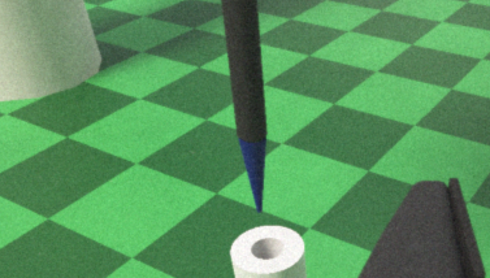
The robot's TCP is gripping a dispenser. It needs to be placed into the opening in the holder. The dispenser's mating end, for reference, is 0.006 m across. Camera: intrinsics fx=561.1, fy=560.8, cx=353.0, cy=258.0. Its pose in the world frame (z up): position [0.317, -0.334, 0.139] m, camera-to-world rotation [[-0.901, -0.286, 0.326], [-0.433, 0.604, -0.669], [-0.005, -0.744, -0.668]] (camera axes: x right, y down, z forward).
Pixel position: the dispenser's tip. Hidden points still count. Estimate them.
(259, 211)
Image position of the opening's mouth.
(267, 248)
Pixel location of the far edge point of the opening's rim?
(266, 237)
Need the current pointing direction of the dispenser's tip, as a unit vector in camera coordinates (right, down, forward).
[-0.03, 0.76, 0.65]
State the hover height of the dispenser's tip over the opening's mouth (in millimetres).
8.3
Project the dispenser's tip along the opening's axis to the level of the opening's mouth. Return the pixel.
(263, 238)
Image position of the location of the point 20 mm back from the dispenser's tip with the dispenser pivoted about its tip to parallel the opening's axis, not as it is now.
(248, 135)
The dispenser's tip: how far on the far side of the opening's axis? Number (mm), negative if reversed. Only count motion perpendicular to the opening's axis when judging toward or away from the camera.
4.0
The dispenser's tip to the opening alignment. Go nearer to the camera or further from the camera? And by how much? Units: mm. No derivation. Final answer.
4.0 mm nearer
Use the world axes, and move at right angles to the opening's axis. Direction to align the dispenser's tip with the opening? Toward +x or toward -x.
-x
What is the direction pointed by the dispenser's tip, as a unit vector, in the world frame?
[0.02, 0.04, -1.00]
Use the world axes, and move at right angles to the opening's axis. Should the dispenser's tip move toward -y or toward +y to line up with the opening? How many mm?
2.8 mm +y
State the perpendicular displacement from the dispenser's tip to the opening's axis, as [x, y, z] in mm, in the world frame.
[-2.9, 2.8, 0.0]
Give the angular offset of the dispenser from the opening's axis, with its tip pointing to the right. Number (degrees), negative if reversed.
-2
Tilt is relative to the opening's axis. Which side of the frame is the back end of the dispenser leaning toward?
Right
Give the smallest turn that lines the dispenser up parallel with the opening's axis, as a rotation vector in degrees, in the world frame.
[-2, 1, 0]
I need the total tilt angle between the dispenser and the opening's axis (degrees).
3
